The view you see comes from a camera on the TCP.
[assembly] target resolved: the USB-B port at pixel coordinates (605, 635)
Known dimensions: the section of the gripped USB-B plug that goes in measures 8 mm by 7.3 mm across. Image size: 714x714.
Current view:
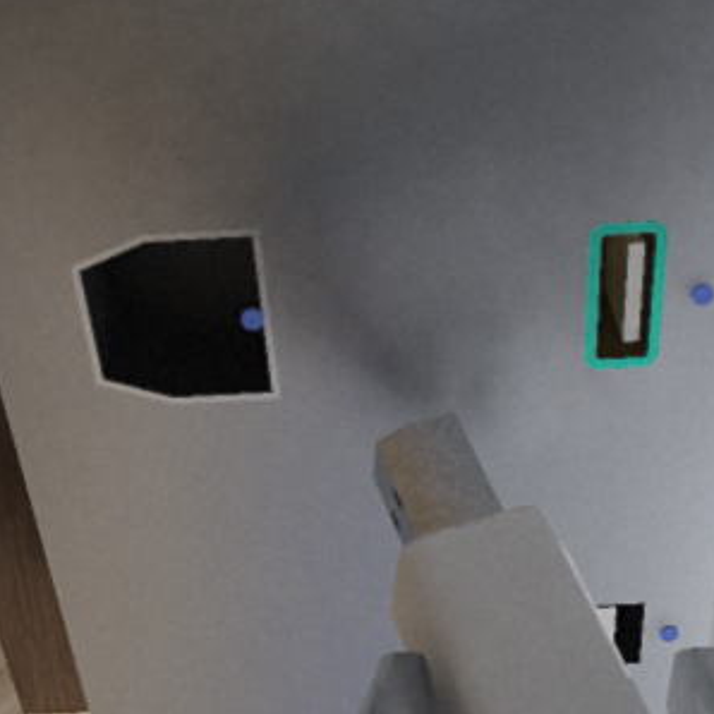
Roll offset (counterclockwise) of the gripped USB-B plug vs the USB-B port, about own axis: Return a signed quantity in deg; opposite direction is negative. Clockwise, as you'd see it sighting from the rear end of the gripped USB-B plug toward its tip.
-2

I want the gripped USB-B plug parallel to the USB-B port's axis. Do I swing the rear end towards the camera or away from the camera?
Towards

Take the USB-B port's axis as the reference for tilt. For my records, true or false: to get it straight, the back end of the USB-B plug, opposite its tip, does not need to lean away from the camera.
True

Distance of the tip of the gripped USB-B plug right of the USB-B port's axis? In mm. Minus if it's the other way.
-15.8

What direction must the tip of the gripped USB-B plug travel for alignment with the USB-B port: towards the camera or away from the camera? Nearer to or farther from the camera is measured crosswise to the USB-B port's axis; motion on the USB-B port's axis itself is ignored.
Away

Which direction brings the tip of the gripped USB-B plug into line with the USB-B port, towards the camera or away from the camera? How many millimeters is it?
Away, 32.3 mm

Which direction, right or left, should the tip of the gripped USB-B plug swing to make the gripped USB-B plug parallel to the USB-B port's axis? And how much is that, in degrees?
Right, 16°

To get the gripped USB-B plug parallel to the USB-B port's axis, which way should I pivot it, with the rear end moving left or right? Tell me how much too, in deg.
Left, 16°

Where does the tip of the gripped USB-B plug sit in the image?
(411, 446)

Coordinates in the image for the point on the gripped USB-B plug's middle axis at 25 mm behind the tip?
(526, 695)

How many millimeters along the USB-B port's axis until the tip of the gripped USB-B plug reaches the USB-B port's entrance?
6.8 mm

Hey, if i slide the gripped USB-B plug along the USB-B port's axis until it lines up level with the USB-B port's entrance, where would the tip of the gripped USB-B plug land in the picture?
(409, 406)
